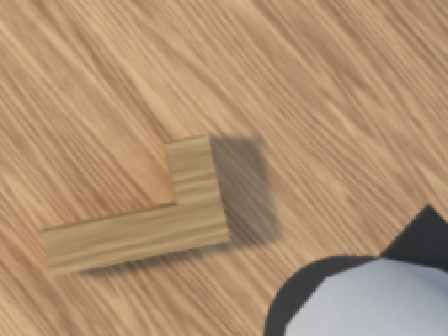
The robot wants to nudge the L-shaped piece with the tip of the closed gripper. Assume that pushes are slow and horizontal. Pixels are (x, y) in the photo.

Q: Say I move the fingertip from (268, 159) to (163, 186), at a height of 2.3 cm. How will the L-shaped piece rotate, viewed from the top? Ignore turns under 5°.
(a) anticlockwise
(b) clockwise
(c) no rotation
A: a

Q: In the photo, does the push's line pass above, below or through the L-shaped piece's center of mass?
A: Above it

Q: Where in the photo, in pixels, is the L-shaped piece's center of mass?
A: (148, 218)

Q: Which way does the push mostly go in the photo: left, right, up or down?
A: left
